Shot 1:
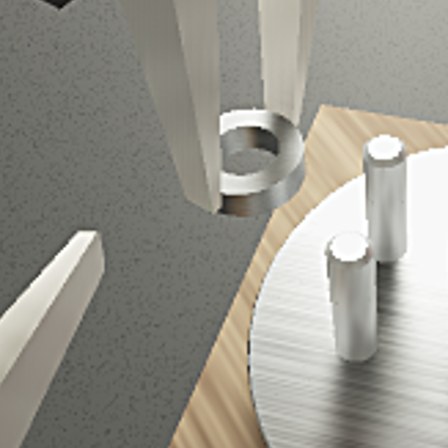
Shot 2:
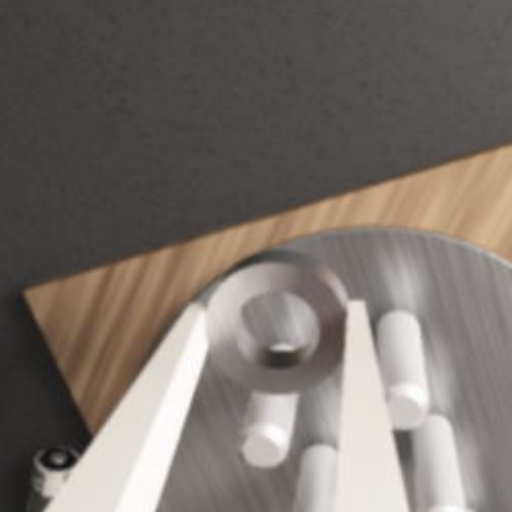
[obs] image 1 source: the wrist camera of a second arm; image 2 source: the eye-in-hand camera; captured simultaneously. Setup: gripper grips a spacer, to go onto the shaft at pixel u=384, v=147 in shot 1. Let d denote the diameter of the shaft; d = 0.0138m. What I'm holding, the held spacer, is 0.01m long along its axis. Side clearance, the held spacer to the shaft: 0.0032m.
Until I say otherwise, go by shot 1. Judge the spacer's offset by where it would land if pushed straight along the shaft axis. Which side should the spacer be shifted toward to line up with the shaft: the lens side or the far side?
the far side

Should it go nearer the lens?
No

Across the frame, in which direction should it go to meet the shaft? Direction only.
right
